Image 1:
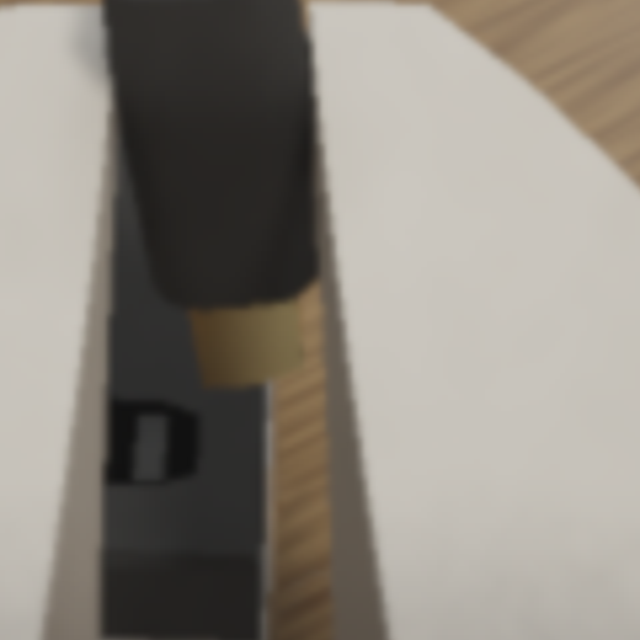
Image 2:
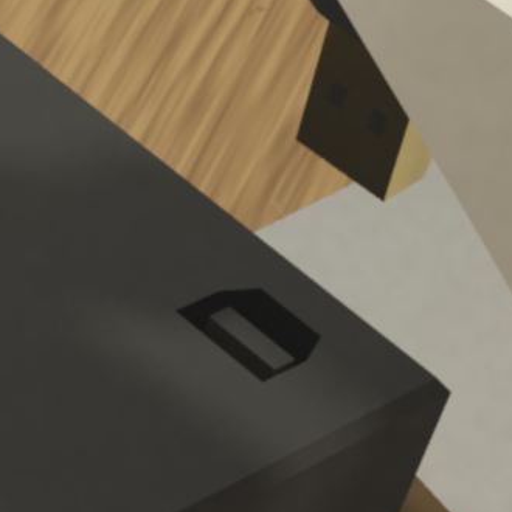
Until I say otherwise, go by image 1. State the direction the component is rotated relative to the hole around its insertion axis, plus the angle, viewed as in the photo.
counterclockwise, 2.3°

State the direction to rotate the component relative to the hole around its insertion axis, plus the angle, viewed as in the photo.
clockwise, 2.3°

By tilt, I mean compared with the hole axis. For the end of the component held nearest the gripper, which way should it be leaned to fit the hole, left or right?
right

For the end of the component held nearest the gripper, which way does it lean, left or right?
left

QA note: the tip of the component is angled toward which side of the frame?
Right

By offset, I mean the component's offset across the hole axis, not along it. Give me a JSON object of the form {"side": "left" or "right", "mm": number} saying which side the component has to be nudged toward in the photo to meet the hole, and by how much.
{"side": "left", "mm": 8.0}

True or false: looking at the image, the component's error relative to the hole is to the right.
True

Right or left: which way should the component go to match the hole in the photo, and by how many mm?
Left, 8.0 mm
